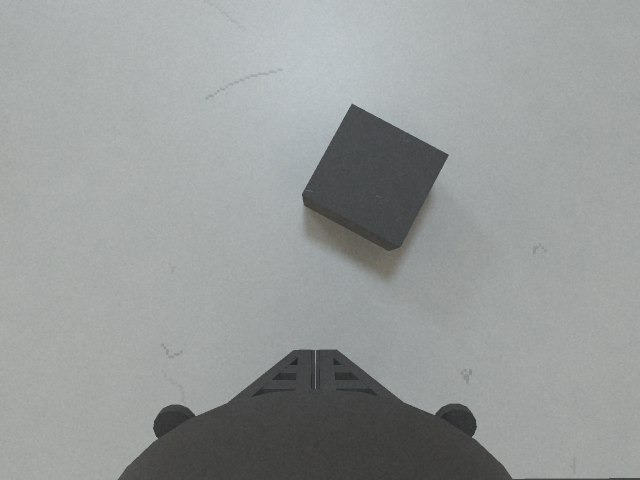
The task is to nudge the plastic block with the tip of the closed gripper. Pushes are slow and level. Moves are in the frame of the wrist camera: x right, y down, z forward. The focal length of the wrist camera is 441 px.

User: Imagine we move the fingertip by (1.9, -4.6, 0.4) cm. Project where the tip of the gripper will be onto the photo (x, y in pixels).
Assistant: (389, 182)

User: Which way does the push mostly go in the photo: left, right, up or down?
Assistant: up

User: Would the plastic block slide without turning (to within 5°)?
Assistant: No
